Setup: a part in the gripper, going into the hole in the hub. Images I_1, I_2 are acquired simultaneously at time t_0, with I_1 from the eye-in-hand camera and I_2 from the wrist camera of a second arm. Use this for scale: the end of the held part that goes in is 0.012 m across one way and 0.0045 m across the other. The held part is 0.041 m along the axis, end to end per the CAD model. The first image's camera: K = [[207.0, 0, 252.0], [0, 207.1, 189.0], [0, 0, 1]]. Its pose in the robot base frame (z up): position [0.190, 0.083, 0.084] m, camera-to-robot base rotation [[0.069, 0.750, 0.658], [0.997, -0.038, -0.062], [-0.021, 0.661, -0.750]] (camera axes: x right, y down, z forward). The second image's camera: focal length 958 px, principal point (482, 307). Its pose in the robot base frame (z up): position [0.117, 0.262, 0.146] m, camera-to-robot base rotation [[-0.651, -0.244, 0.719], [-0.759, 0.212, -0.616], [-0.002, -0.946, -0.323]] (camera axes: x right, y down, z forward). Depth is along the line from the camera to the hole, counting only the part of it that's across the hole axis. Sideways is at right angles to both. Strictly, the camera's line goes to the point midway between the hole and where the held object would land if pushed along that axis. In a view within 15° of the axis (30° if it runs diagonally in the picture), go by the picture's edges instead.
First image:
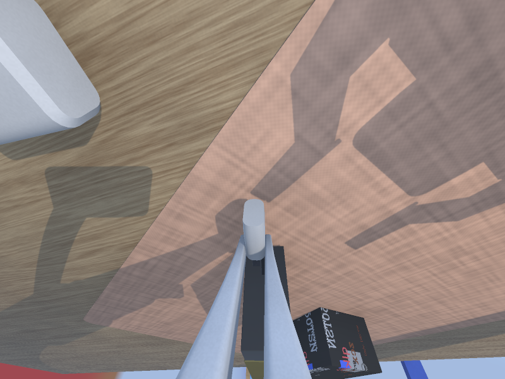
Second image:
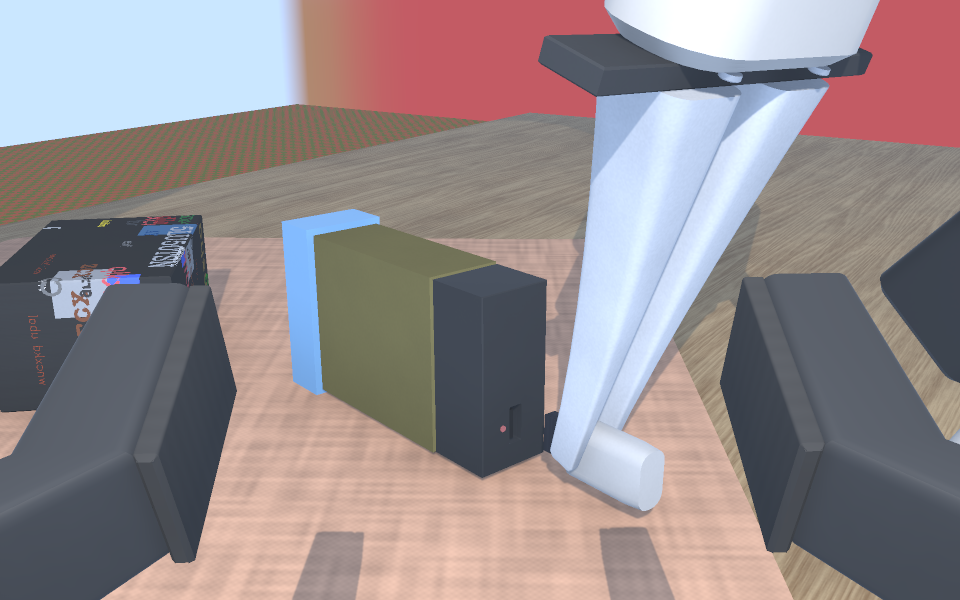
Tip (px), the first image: (256, 257)
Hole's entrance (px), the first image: (264, 265)
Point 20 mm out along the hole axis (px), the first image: (263, 247)
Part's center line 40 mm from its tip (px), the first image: (253, 212)
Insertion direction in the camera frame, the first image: [0.07, 0.75, 0.66]
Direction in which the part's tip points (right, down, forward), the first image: [0.05, 0.75, 0.66]
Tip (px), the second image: (548, 430)
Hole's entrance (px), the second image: (515, 423)
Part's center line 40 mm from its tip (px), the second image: (649, 480)
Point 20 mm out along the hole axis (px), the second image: (561, 446)
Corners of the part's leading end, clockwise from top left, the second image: (544, 414), (555, 410), (553, 446), (542, 450)
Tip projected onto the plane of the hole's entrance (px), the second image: (525, 419)
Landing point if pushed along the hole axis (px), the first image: (257, 265)
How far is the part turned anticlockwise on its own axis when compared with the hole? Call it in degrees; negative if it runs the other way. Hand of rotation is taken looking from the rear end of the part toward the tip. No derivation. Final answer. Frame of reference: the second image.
-1
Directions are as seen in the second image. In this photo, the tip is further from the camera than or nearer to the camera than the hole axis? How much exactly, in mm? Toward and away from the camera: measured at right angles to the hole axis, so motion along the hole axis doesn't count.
Further, 4 mm
